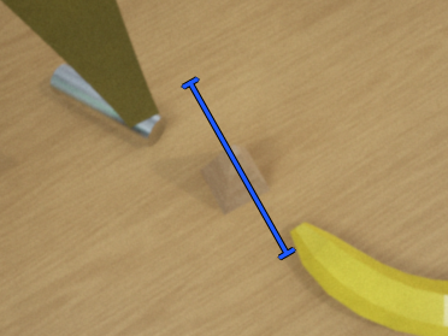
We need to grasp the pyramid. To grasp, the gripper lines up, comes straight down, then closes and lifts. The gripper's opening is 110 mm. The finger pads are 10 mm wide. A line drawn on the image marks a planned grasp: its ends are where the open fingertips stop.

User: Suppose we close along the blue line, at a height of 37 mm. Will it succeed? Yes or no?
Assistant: Yes
